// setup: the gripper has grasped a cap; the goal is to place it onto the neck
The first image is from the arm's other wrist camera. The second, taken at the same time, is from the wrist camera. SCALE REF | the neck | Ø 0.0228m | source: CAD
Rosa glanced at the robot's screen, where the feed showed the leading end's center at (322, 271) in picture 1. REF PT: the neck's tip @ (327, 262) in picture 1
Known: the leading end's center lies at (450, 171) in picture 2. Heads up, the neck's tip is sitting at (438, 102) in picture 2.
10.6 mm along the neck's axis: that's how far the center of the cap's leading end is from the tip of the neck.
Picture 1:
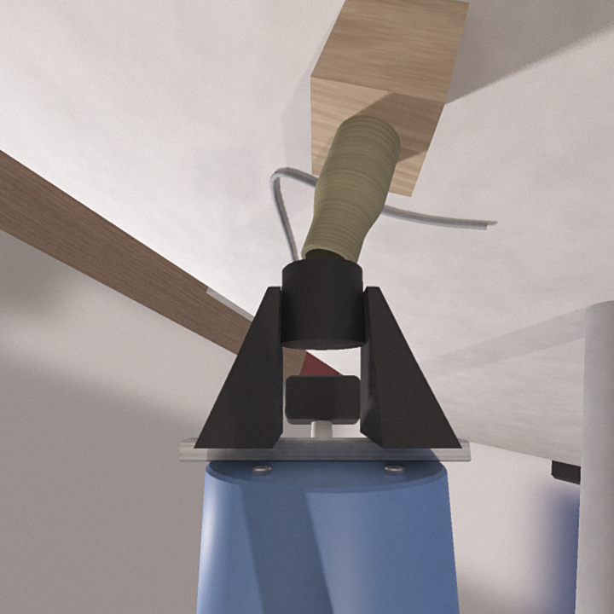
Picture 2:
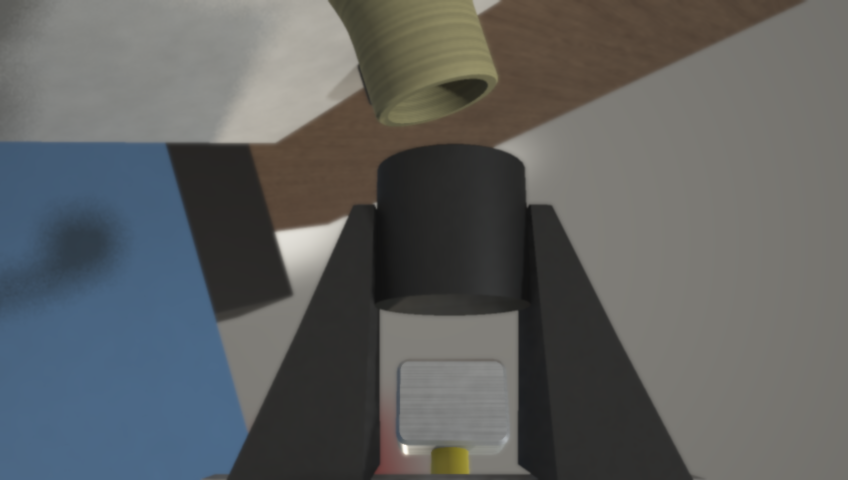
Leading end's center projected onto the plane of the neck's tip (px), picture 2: (434, 120)
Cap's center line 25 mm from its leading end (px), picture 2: (452, 298)
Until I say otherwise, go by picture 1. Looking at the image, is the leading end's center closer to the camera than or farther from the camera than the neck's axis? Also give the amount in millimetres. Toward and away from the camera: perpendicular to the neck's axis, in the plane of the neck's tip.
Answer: Closer, 11.5 mm
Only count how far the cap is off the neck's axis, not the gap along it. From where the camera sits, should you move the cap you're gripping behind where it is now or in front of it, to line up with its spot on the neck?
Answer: Behind
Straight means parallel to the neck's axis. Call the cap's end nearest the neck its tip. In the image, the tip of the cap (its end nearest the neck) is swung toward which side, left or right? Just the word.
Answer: left
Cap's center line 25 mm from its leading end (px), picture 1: (322, 341)
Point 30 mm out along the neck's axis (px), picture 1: (304, 330)
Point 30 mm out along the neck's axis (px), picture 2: (490, 262)
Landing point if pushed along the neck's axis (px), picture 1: (330, 247)
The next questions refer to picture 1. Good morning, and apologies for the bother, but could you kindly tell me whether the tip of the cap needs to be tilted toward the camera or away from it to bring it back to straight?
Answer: Away
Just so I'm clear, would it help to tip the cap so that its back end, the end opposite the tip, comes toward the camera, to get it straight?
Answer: Yes
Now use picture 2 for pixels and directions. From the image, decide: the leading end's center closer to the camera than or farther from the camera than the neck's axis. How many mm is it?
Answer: Farther, 11.4 mm
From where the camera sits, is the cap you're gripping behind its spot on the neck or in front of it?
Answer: Behind
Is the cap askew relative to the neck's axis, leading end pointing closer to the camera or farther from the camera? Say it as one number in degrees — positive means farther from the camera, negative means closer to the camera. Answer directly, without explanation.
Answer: 11
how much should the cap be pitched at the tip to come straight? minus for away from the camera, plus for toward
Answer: +11°
